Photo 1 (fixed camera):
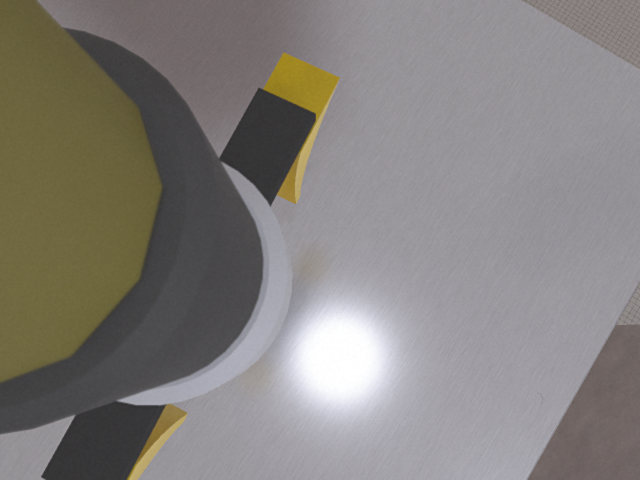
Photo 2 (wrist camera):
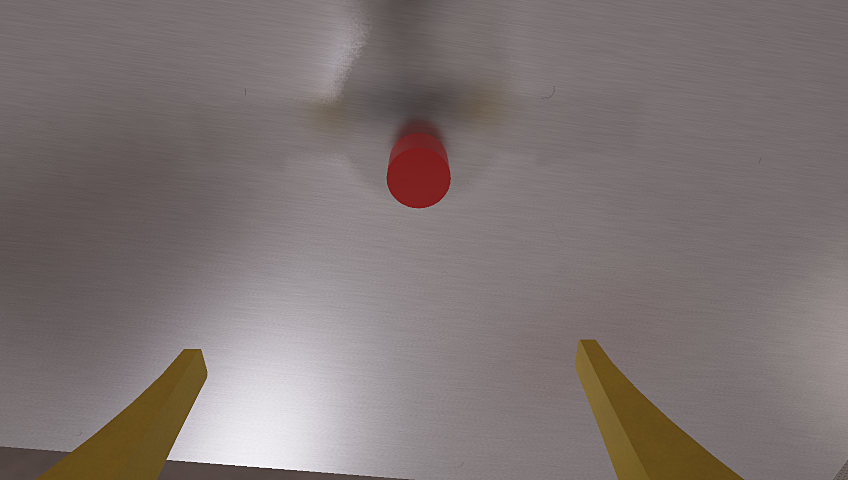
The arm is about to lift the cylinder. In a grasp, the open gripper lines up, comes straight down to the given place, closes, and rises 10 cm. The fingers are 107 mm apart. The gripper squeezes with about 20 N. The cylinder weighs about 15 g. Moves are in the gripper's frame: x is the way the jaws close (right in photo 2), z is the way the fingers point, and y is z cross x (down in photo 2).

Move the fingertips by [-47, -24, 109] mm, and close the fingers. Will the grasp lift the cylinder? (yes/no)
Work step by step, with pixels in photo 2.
Open fingertips: [178, 163] and [412, 158]
Their height above the table: 18 mm
Way in: a finger hits the cylinder at [412, 153].
Answer: no

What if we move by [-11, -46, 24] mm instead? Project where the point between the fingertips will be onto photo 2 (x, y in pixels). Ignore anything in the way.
[348, 176]

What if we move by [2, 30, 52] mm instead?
[406, 329]
